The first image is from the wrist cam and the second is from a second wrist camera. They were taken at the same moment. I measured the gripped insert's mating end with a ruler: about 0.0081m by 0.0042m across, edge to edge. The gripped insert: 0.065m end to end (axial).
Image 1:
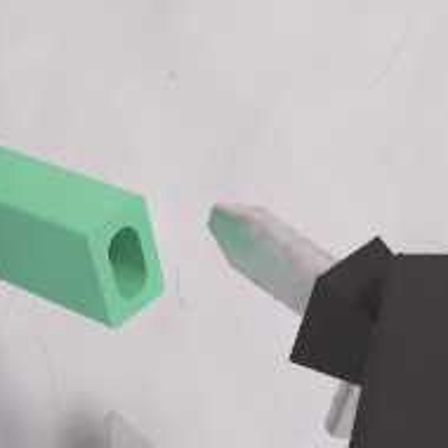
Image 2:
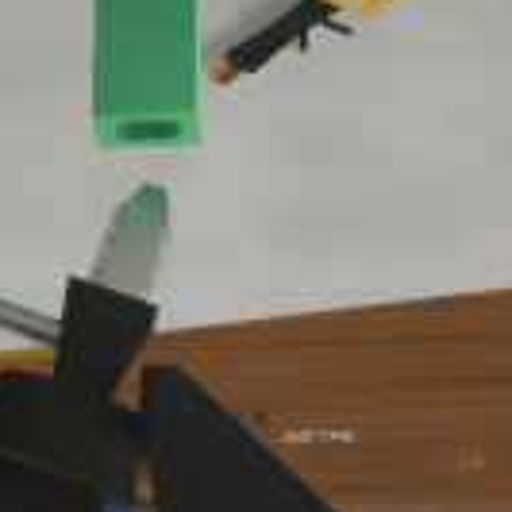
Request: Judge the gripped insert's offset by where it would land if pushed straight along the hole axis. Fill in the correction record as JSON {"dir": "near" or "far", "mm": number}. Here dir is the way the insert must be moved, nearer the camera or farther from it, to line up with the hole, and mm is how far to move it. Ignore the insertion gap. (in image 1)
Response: {"dir": "near", "mm": 8}
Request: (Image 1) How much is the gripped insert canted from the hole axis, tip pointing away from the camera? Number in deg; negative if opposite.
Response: -13
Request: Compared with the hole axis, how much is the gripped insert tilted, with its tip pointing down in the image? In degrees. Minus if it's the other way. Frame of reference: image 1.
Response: -14
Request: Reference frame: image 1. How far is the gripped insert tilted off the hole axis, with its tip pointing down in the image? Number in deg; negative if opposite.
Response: -14
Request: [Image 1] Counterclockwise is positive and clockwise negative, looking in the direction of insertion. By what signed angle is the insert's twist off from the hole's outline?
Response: -9°
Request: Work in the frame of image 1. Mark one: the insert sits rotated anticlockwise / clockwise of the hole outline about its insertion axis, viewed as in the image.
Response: clockwise
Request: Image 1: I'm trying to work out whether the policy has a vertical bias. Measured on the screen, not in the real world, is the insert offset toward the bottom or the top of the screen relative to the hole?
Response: Top
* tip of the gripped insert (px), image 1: [214, 214]
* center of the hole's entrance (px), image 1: [128, 263]
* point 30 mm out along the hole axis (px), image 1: [365, 356]
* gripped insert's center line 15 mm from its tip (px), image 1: [322, 291]
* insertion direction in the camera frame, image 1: [-0.79, -0.34, 0.51]
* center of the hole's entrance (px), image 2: [146, 130]
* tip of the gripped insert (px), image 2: [155, 188]
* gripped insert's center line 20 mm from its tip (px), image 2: [101, 330]
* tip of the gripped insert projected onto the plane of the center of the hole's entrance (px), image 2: [156, 171]
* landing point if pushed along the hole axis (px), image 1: [197, 208]
